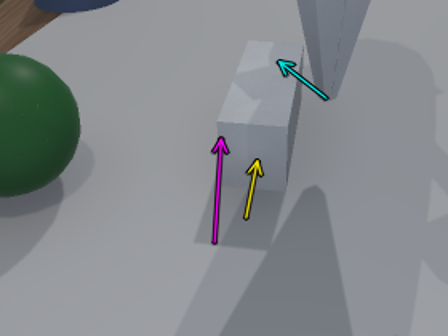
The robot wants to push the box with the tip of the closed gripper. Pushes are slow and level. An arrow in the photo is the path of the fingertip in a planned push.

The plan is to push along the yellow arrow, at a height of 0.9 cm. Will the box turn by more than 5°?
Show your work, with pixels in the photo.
The push goes from (246, 218) to (257, 161).
In the photo, it goes mostly up.
The center of mass is at (265, 109). Projected to the push's height, it's at (265, 124).
The push's line passes through the center of mass.
Pushing up, through the center of mass, slides it with almost no turn.
Answer: No
